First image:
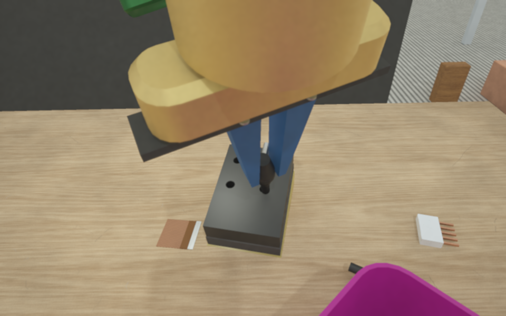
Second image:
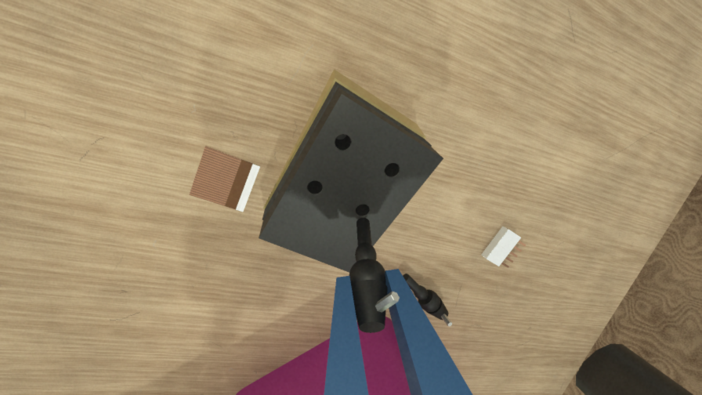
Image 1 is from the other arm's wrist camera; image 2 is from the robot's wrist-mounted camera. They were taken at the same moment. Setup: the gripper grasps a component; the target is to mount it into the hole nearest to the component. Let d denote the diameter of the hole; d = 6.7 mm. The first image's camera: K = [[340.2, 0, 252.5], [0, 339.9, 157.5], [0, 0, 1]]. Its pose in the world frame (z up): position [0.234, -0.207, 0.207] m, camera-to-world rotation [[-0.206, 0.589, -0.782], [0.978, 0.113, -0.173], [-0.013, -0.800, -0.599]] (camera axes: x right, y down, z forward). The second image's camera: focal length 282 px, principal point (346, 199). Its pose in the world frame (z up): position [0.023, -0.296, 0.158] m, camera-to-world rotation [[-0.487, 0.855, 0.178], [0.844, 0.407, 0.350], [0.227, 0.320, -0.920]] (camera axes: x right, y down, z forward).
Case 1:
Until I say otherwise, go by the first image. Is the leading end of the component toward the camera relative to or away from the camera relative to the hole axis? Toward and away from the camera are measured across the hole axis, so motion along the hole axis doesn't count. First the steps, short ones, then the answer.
The first image: tip at (265, 190), hole at (264, 188)
The second image: tip at (362, 221), hole at (362, 210)
Let g be the gap along the axis, d the offset away from the first image's camera, and s the offset to the right in the first image
s ≈ 1.0 mm
In the first image it looks -1.2 mm out along the axis: 0.58 g + 0.82 d = -1.2
In the second image it looks 5.3 mm out along the axis: 0.56 g - 0.68 d + 0.47 s = 5.3
Solving: g = 3.7 mm, d = -4.1 mm
Answer: Toward
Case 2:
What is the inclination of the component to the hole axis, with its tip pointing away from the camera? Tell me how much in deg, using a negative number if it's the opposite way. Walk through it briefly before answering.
Tip at (265, 190)
30 mm back along its center line: (263, 173)
If it were straight, that would be at (264, 164)
The difference has a component of 8.0 px toward the camera
At about 1.19 px/mm, that's 8.0 / 1.19 = 6.7 mm
Its rear end leans asin(6.7 / 30) = 13° that way, so its tip points away from the camera
Answer: 13
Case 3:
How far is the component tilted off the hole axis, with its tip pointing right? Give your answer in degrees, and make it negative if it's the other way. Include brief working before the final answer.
Tip at (265, 190)
30 mm back along its center line: (263, 173)
If it were straight, that would be at (264, 164)
The difference has a component of 0.8 px left
At about 1.52 px/mm, that's 0.8 / 1.52 = 0.5 mm
Its rear end leans asin(0.5 / 30) = 1° that way, so its tip points right
Answer: 1
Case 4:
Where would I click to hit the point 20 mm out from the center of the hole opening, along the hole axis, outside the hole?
(263, 172)
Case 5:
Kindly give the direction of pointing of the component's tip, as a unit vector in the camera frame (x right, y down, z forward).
[0.07, 0.46, 0.89]
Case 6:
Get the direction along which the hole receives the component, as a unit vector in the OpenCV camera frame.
[0.06, 0.65, 0.76]
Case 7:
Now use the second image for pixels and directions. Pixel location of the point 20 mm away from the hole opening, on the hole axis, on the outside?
(370, 236)
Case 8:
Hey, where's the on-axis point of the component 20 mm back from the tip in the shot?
(365, 256)
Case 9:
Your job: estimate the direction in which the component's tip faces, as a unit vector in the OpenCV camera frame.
[-0.02, -0.68, 0.74]
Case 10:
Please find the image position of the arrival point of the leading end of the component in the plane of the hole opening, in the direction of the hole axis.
(361, 217)
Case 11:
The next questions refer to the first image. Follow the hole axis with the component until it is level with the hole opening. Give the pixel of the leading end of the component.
(265, 193)
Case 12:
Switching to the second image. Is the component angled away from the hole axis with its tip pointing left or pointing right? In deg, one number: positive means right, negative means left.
8
